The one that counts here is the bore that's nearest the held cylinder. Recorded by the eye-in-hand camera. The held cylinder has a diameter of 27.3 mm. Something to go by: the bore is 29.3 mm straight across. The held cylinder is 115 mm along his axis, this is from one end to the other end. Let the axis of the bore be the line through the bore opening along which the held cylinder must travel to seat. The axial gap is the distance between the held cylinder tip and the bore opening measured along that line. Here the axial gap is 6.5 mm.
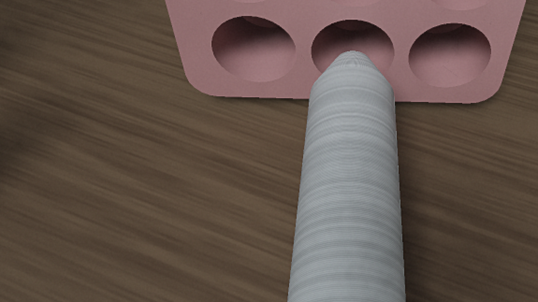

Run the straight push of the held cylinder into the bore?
Yes. It's lined up and straight, so slide it straight in.
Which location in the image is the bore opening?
(352,53)
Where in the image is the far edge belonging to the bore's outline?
(351,84)
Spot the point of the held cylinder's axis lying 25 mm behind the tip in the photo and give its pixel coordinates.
(351,118)
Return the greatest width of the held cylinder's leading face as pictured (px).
38
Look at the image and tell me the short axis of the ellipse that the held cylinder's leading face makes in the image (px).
29
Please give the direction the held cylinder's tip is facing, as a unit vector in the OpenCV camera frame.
[-0.01, -0.72, 0.70]
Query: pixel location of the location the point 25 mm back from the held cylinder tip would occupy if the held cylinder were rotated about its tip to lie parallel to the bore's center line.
(351,118)
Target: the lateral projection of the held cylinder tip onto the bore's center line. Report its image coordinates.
(352,65)
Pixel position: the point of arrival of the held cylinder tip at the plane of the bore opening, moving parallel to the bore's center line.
(353,54)
